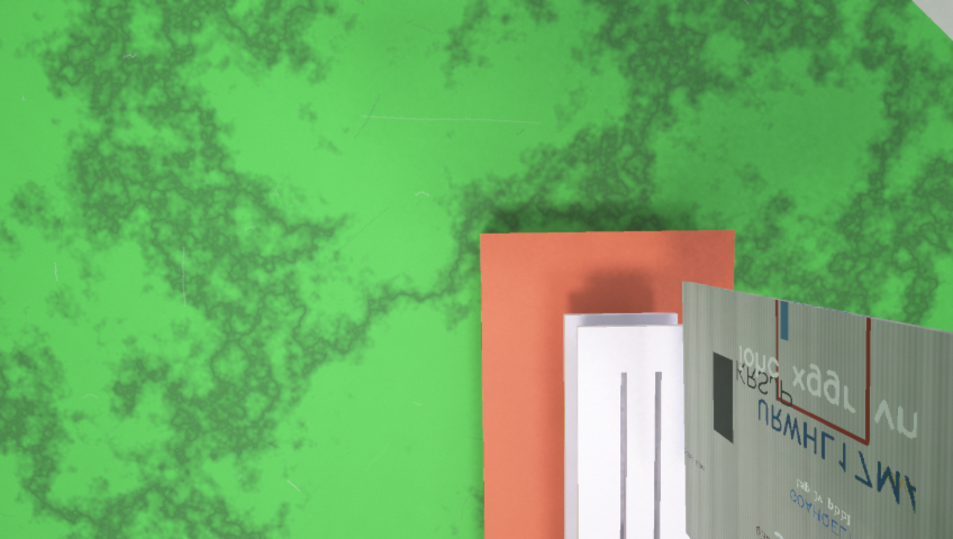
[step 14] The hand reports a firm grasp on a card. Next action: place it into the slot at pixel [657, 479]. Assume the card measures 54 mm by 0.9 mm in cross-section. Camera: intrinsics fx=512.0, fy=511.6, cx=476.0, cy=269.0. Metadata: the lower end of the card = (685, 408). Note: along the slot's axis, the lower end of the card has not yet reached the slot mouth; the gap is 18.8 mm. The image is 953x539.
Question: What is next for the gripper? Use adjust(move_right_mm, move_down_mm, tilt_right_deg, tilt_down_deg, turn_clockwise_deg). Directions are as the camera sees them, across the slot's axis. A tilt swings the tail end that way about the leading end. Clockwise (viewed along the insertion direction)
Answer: adjust(1.2, 24.5, -2, 0, 1)
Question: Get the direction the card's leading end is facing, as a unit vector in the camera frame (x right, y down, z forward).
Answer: [-0.04, -0.06, 1.00]
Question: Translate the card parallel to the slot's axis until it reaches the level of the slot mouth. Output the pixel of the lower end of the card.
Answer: (654, 383)
